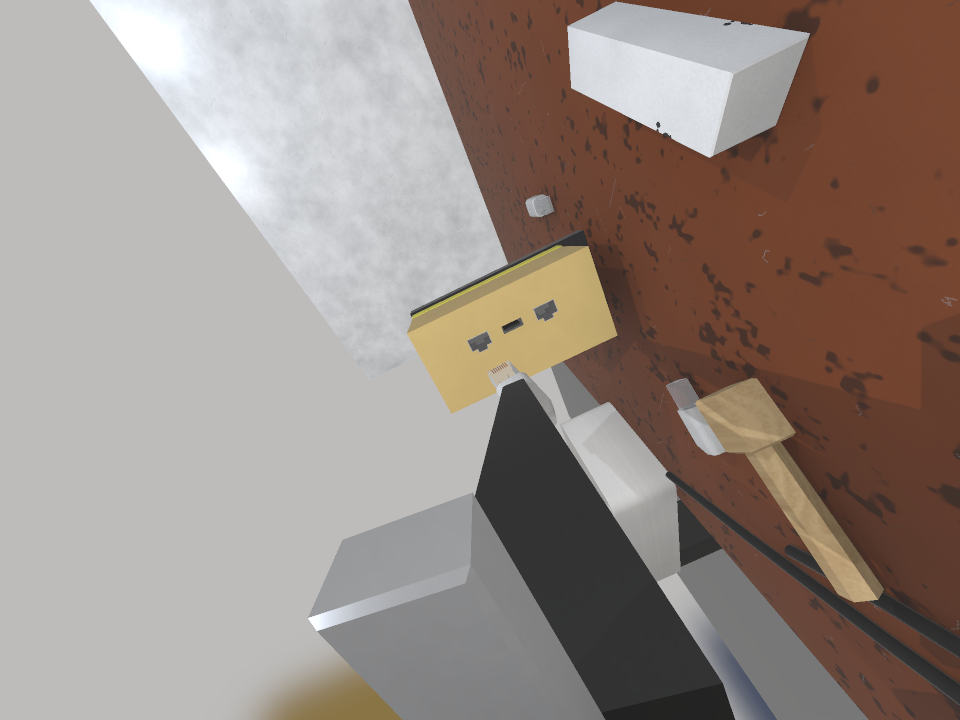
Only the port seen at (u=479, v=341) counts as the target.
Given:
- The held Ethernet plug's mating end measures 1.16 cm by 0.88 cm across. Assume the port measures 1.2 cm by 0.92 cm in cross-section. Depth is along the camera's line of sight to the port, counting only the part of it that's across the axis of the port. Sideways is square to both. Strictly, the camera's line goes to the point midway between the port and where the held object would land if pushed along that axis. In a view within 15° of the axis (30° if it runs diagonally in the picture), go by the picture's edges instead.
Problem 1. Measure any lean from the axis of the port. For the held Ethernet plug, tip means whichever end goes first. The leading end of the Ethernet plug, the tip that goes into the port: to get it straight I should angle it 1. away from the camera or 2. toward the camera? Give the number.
1

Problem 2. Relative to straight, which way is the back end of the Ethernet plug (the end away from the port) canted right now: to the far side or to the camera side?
Far side

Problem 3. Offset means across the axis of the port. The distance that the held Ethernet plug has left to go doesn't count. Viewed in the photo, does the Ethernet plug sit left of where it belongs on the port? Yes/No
No

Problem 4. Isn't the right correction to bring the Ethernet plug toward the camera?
Yes

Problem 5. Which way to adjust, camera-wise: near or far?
Near.

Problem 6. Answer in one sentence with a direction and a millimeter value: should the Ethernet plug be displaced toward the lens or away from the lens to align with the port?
It should be displaced 6.9 mm toward the lens.

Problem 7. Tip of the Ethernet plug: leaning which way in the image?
Left
